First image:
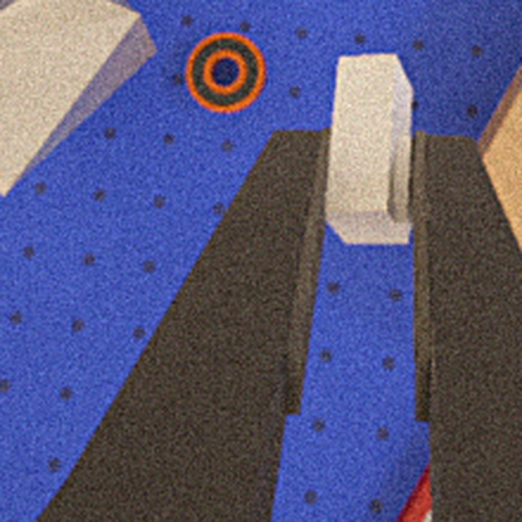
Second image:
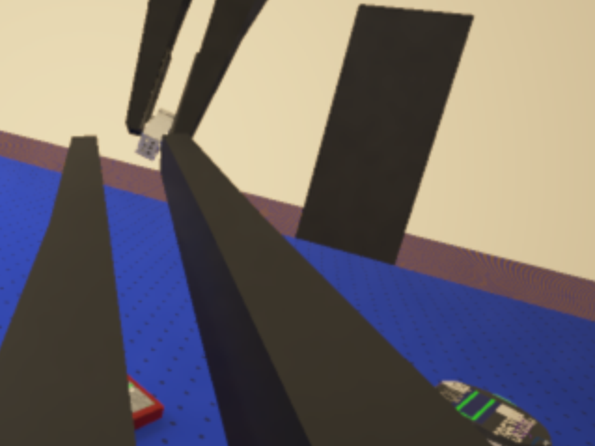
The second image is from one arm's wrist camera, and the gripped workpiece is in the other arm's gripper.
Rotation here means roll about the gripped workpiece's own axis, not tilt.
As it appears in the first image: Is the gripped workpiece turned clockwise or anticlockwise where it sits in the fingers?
anticlockwise
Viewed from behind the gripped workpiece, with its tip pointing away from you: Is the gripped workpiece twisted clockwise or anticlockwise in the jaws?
anticlockwise
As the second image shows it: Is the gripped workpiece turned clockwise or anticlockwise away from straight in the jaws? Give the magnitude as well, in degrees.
clockwise, 14°
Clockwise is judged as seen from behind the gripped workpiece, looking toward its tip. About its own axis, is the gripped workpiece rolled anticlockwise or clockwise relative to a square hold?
anticlockwise
